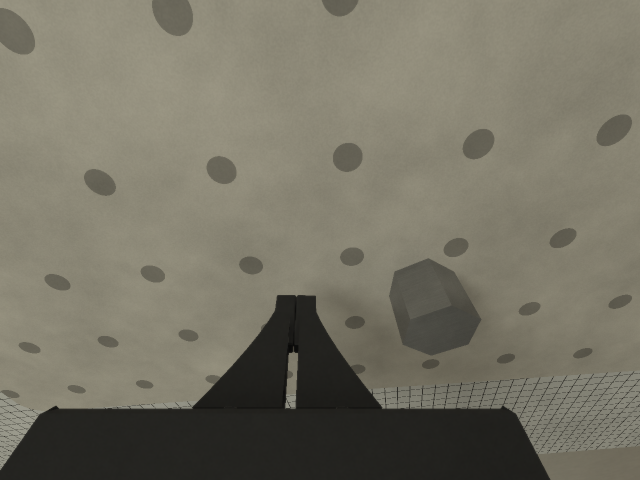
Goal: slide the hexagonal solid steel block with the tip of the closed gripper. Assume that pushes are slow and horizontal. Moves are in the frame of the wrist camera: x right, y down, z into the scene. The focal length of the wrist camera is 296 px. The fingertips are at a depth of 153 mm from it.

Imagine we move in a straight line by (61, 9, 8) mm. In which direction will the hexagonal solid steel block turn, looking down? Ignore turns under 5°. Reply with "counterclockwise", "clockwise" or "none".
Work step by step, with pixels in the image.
The push goes from (296, 299) to (409, 312).
In the image, it goes mostly right.
The center of mass is at (429, 306). Projected to the push's height, it's at (433, 314).
The push's line passes through the center of mass.
Pushing right, through the center of mass, slides it with almost no turn.
Answer: none

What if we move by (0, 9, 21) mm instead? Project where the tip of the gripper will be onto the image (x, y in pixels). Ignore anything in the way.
(299, 308)
